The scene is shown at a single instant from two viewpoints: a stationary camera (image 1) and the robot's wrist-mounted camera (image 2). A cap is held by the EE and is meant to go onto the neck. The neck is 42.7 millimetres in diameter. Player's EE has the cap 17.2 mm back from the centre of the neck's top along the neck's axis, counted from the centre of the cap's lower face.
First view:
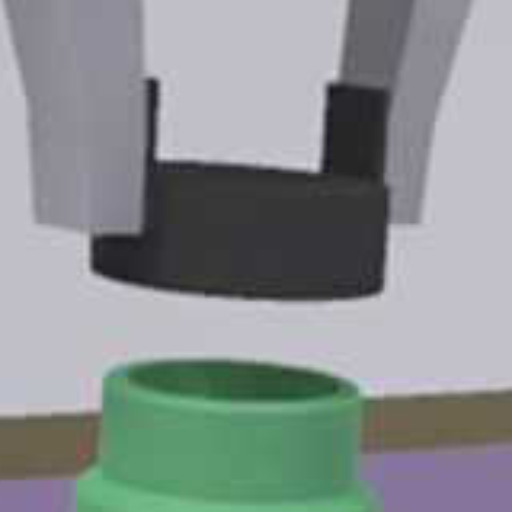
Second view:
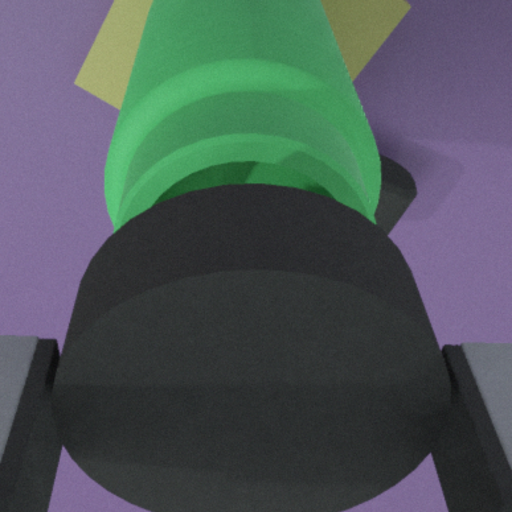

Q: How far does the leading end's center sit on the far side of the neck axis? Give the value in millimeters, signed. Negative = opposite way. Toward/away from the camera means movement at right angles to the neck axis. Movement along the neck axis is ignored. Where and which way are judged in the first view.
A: -0.2
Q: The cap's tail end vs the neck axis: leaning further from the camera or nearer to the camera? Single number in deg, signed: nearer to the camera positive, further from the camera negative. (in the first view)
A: 0
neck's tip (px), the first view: [234, 380]
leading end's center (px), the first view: [238, 278]
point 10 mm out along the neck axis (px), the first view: [237, 321]
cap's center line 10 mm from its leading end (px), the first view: [242, 218]
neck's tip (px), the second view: [244, 259]
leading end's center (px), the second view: [245, 331]
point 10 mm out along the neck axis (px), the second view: [245, 298]
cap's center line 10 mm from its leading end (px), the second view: [247, 383]
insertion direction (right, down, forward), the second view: [0.01, -0.67, 0.75]
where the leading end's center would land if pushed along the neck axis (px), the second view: [242, 259]
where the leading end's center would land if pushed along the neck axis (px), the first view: [233, 380]
